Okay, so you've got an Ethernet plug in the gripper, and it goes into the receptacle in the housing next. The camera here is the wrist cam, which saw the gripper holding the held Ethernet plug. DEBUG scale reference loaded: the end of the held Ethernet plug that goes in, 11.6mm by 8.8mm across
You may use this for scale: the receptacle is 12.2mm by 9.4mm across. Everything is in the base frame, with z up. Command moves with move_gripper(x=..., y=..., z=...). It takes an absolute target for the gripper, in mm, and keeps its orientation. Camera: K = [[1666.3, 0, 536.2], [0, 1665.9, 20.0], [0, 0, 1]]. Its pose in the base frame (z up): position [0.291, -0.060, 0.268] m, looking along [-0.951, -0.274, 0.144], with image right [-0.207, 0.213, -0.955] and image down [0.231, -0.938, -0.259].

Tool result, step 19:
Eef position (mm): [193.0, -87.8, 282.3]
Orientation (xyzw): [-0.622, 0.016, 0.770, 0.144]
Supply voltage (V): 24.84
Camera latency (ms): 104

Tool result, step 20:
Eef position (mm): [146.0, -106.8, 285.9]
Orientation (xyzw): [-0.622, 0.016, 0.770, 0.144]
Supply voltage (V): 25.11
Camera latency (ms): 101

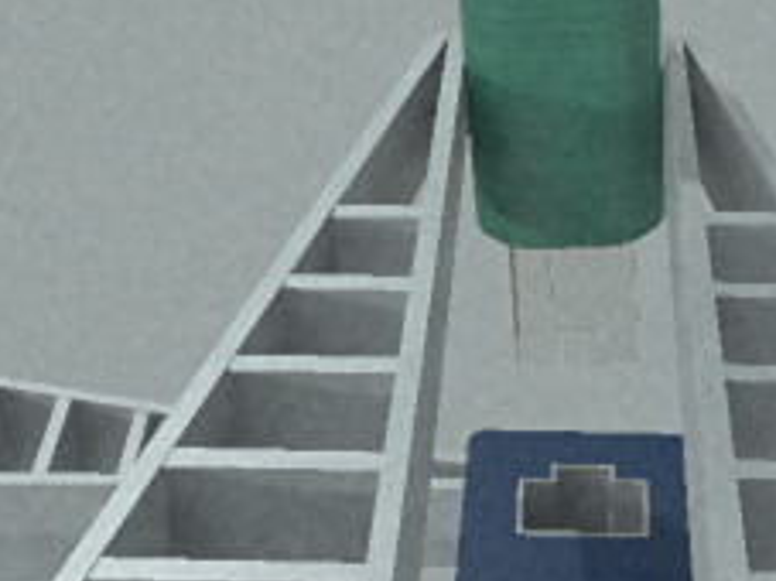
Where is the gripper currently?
[146.0, -106.8, 285.9]
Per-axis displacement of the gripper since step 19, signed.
[-47.0, -19.0, 3.6]
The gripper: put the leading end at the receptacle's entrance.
move_gripper(x=146.3, y=-123.5, z=281.5)
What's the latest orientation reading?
[-0.622, 0.016, 0.770, 0.144]
